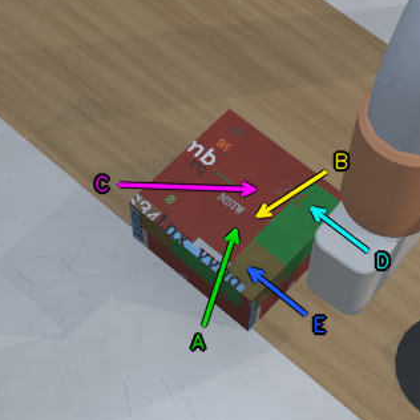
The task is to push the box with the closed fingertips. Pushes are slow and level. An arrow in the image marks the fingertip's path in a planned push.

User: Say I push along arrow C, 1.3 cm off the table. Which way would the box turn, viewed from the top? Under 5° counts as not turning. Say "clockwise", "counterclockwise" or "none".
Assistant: clockwise
